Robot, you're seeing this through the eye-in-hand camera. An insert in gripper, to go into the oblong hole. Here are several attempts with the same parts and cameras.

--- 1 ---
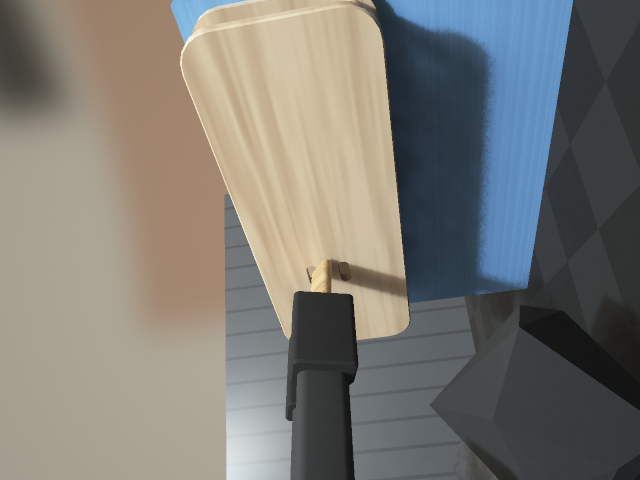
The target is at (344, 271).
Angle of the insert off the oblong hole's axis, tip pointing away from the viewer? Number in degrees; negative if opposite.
11

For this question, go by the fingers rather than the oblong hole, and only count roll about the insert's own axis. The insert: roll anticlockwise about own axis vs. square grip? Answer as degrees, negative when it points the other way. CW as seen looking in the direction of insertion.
-28

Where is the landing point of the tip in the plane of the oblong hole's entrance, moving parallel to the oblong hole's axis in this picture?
(321, 265)

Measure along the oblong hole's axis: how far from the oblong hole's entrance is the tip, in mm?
1 mm

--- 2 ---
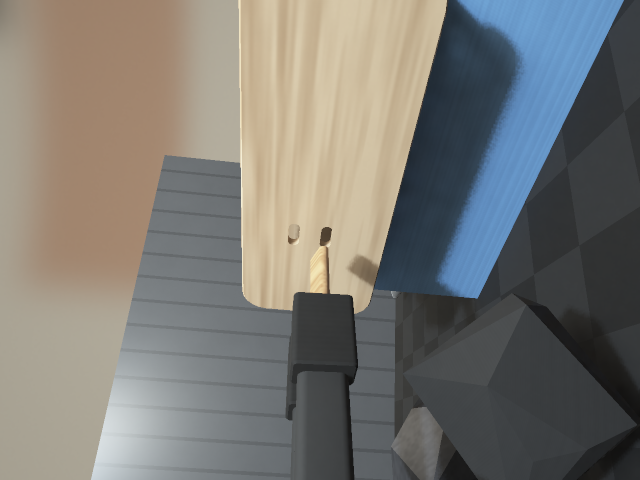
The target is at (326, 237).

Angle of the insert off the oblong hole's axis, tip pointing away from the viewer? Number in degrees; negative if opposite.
0

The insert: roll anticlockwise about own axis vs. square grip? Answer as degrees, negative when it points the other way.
-22

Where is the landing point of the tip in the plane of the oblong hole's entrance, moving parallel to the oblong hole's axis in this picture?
(320, 239)

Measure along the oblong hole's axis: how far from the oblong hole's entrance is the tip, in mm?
7 mm

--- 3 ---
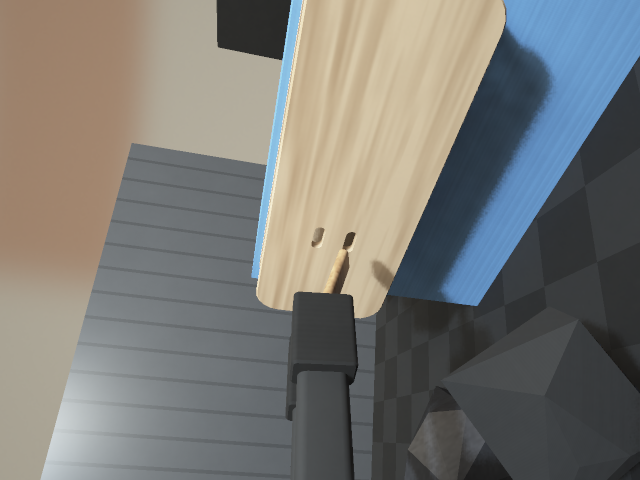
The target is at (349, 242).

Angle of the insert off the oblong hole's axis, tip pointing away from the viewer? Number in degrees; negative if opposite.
3

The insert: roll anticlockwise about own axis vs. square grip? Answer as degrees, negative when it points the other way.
11

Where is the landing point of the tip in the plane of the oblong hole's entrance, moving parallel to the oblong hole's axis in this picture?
(342, 240)

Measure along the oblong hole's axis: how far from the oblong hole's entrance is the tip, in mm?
8 mm

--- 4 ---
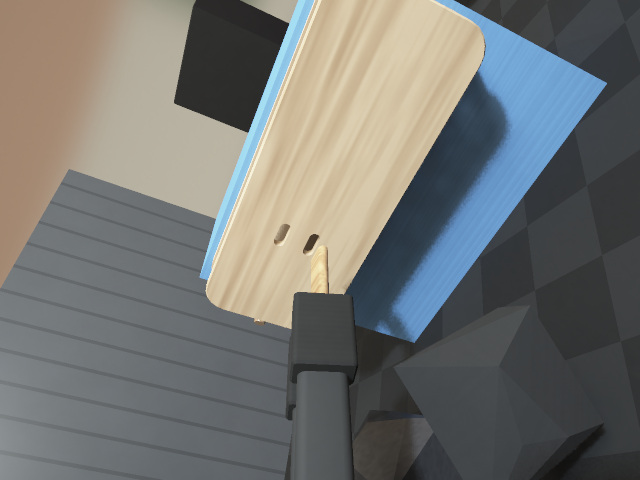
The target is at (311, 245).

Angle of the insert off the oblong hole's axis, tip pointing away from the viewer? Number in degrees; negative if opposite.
-9

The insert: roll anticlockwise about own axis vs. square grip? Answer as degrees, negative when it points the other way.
-17

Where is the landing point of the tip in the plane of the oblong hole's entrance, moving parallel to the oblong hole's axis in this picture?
(318, 235)

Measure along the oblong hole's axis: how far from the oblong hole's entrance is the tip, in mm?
10 mm

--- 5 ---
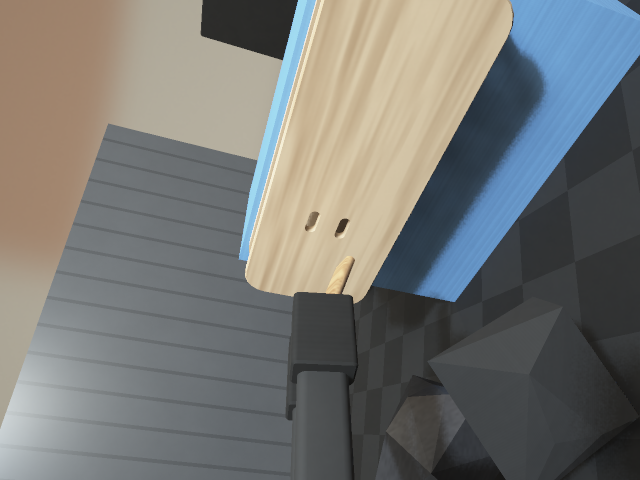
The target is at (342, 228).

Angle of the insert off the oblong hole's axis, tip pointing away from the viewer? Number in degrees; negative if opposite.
7

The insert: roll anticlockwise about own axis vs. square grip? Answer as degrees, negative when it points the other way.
-24

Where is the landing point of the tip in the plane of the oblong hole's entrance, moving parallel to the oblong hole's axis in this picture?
(343, 232)

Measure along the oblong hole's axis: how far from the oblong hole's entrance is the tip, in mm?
14 mm
